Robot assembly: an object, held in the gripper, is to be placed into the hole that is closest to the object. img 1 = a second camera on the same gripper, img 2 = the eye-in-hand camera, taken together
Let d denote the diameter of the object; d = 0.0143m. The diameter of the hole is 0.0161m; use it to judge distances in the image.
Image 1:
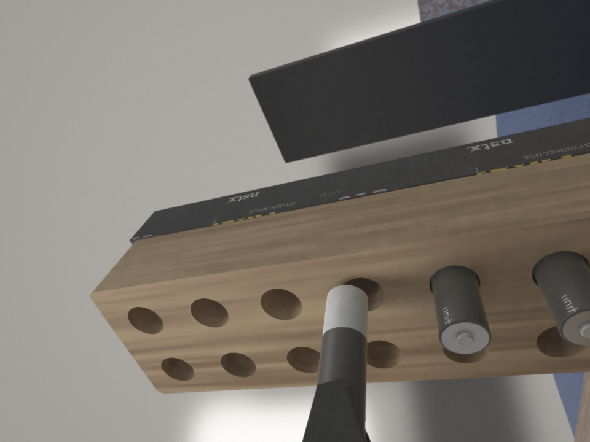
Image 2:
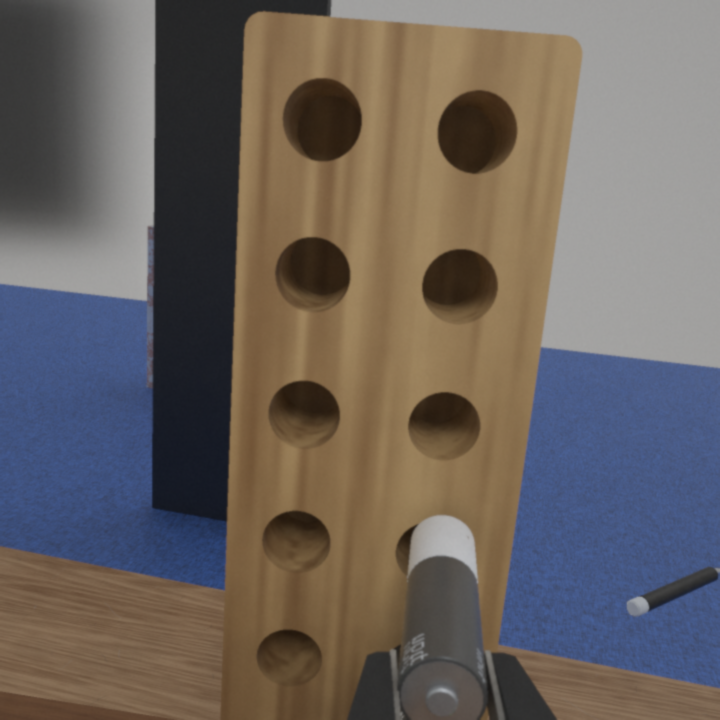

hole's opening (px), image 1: (362,295)
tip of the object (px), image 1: (347,298)
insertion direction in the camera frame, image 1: [0.18, -0.54, 0.82]
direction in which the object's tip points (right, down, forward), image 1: [0.15, -0.61, 0.78]
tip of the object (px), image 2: (442,543)
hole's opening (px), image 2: (429,553)
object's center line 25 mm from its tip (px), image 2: (442,606)
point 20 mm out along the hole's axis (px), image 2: (436,602)
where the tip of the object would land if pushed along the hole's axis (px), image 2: (441,536)
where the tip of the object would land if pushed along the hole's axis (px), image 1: (348,292)
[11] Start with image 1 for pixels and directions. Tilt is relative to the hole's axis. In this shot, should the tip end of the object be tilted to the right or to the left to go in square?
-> It should be tilted to the right.
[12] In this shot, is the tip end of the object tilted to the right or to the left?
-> It's tilted to the left.
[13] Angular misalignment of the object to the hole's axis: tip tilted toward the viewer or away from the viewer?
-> toward
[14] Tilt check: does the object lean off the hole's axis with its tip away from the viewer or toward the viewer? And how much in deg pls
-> 5° toward
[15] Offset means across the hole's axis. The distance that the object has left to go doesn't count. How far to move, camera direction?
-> 0.7 mm away from the camera.
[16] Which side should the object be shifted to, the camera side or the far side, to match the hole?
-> The far side, 0.7 mm.
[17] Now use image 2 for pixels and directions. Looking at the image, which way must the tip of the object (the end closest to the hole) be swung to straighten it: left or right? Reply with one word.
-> left
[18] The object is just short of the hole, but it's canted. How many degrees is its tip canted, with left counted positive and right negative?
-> -5°
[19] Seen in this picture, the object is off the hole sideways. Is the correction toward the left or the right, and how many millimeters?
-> Toward the left, 3.2 mm
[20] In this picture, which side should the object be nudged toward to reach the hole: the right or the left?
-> It should be nudged toward the left.
